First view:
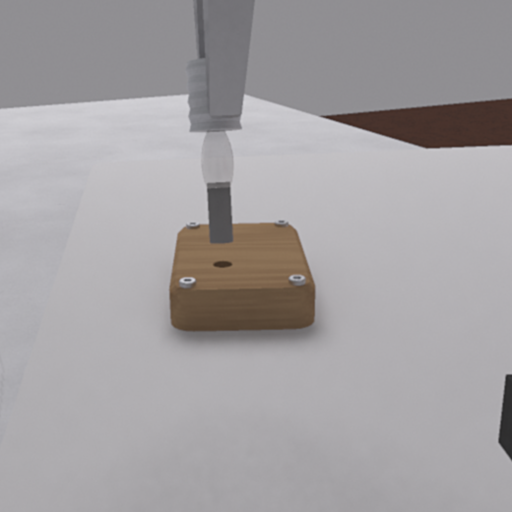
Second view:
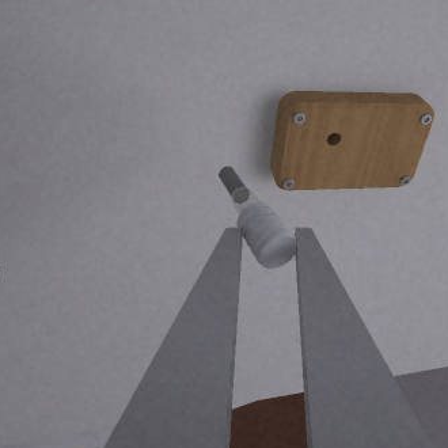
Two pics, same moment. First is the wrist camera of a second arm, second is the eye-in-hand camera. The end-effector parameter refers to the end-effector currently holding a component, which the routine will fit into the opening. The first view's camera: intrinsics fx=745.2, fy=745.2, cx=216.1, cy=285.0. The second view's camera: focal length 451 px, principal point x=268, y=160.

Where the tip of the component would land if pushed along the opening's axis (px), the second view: x=219, y=139
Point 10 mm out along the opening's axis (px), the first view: x=221, y=232
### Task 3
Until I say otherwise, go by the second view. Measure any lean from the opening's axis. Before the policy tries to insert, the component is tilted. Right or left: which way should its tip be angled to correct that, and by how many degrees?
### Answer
Right, 13 degrees
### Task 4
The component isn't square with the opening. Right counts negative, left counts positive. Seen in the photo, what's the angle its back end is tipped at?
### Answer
-13°
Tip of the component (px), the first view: x=221, y=242
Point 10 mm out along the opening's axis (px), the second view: x=341, y=152
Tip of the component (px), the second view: x=226, y=172
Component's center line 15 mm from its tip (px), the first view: x=218, y=178
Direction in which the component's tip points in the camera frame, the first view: [0.05, 0.99, 0.15]
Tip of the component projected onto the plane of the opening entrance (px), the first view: x=223, y=329
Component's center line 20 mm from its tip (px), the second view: x=248, y=207
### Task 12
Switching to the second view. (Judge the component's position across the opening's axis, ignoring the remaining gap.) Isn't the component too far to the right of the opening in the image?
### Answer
No
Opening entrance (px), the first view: x=222, y=264
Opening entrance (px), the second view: x=333, y=139
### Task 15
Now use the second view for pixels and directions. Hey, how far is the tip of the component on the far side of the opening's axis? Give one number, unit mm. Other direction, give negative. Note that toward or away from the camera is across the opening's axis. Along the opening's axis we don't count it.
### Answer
-20.7
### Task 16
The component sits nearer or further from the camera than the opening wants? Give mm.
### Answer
Nearer, 20.7 mm.
